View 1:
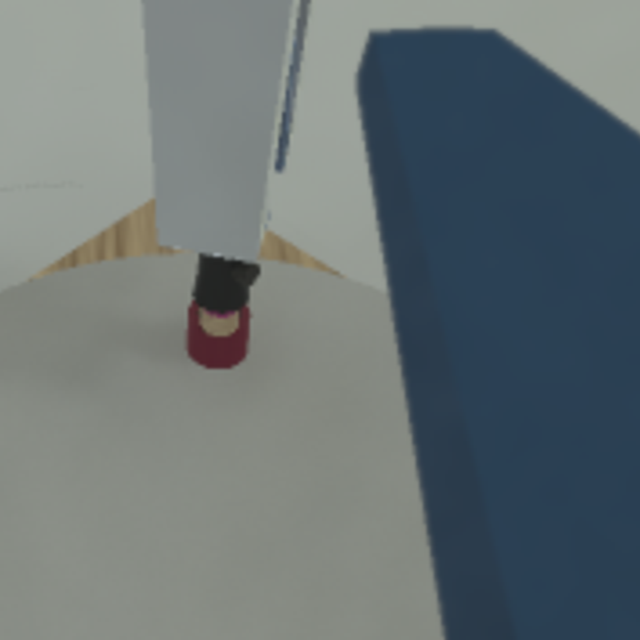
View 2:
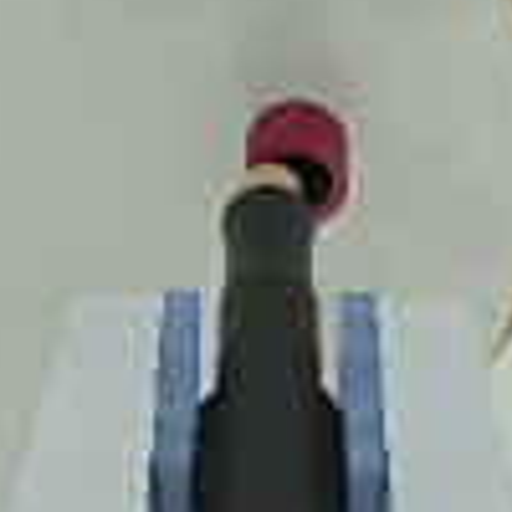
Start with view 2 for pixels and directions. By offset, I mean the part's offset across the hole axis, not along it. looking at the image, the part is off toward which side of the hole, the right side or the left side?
the left side

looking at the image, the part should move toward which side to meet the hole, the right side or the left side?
the right side
